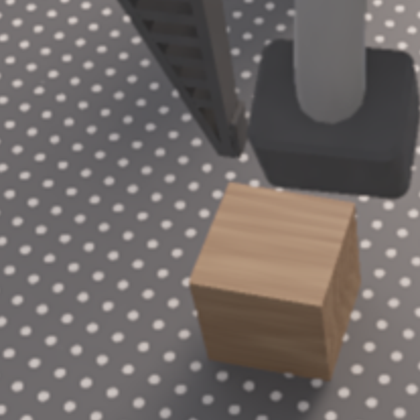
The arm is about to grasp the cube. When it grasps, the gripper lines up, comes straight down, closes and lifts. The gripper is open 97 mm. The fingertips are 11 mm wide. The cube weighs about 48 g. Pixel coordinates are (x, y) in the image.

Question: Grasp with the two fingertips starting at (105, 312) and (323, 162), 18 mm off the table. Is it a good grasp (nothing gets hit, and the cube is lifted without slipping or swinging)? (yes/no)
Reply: no
